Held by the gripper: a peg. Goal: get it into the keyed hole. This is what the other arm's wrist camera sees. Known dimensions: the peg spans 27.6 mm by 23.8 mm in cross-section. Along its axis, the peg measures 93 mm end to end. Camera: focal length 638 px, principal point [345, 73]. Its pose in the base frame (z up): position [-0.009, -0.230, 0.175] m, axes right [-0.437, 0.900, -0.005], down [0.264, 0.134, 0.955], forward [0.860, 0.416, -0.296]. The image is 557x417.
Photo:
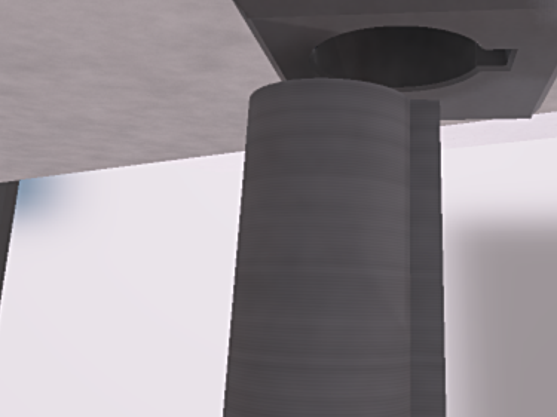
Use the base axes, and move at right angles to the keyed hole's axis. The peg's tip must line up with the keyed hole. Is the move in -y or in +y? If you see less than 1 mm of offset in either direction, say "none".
+y

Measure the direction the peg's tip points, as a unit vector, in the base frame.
[0.03, 0.04, -1.00]

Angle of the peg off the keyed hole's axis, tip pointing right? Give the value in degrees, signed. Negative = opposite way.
+1

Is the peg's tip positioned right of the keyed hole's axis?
No

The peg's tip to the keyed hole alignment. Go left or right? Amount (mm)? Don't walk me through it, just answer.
Right, 9.8 mm

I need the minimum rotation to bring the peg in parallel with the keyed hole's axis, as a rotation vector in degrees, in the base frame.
[0, -1, 0]

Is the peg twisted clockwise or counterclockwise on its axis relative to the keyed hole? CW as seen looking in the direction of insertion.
Clockwise

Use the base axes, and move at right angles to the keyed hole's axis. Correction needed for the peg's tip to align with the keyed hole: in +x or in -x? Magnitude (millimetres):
-x, 5.7 mm

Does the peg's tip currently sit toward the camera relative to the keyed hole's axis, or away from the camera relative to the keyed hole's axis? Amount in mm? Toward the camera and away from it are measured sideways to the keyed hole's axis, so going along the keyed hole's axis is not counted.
Away, 1.3 mm

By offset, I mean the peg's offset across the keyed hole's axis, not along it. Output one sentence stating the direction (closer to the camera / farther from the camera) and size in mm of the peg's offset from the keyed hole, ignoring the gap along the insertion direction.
The peg is 1.3 mm farther from the camera.
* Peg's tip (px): [330, 104]
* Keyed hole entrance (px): [397, 63]

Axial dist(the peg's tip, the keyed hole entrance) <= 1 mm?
No
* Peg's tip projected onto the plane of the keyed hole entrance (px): [331, 65]
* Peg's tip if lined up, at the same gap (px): [397, 102]
